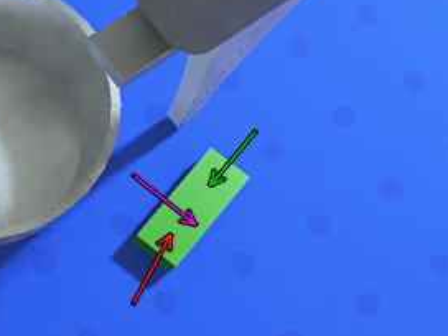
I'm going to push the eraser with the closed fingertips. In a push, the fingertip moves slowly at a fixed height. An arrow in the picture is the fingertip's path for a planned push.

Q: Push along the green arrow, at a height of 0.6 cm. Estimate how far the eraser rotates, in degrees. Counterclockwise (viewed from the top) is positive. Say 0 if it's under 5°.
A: 0
